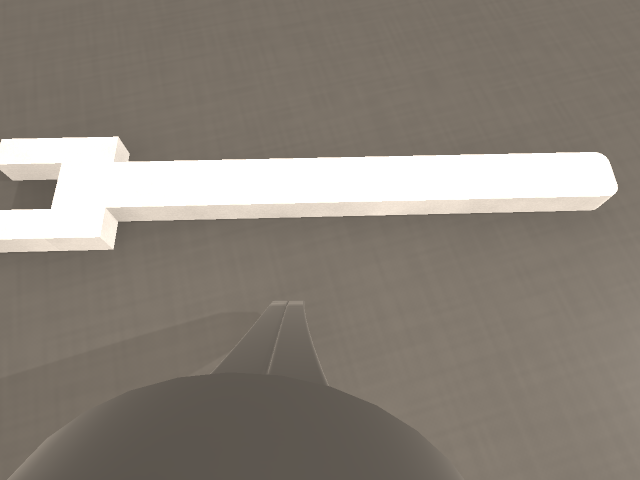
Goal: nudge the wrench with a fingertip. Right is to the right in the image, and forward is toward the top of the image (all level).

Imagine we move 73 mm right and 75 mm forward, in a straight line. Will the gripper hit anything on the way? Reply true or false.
true

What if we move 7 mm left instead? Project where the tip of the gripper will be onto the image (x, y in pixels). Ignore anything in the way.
[272, 308]

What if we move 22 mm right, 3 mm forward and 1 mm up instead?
[343, 302]

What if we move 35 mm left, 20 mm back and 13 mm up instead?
[183, 355]

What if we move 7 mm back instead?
[288, 326]
